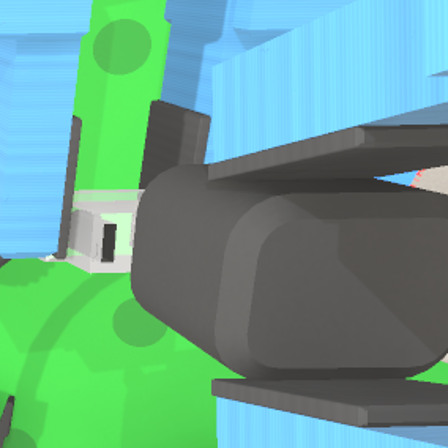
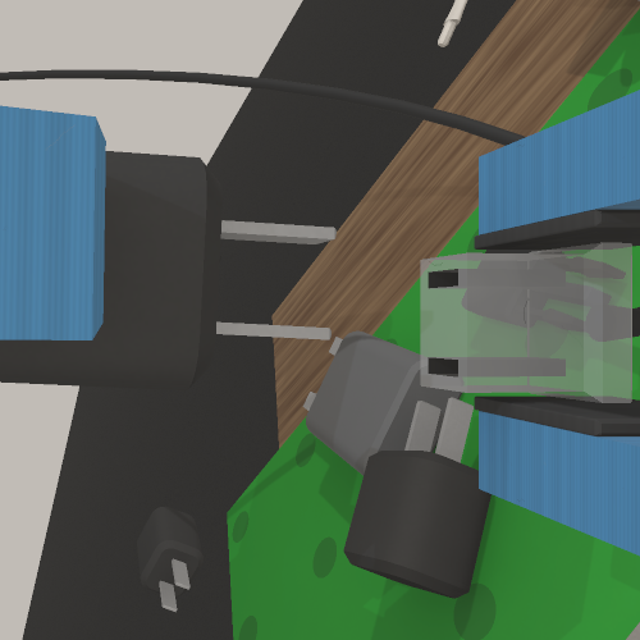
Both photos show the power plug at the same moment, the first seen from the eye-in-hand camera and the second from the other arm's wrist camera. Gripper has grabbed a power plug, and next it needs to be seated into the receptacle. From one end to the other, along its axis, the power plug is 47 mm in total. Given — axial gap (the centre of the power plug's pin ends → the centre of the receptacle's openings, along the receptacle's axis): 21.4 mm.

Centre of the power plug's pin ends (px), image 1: (176, 217)
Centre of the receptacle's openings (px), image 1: (142, 242)
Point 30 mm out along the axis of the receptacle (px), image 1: (230, 275)
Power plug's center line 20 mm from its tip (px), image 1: (237, 244)
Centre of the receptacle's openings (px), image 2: (442, 322)
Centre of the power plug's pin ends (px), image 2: (324, 285)
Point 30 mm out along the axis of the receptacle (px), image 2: (241, 322)
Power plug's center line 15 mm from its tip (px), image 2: (212, 278)
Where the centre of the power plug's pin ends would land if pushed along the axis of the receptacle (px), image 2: (477, 286)
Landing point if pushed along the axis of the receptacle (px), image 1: (119, 201)

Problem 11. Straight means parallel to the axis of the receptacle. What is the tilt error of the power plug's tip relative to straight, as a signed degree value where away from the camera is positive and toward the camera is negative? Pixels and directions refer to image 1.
+2°

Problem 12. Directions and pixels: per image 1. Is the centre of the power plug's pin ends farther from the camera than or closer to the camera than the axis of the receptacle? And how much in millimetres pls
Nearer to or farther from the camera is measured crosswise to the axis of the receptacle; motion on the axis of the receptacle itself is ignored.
7.2 mm closer

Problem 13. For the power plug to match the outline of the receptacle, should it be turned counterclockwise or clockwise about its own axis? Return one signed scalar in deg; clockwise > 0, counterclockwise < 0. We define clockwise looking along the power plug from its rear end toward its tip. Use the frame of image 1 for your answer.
0

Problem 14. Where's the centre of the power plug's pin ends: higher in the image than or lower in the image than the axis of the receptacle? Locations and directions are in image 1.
Higher

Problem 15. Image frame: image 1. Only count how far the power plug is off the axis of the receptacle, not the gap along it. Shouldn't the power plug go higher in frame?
No

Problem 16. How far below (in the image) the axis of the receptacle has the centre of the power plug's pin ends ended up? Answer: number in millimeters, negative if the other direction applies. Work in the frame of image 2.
-5.1

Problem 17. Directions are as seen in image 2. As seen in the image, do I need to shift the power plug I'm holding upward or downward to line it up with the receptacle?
downward
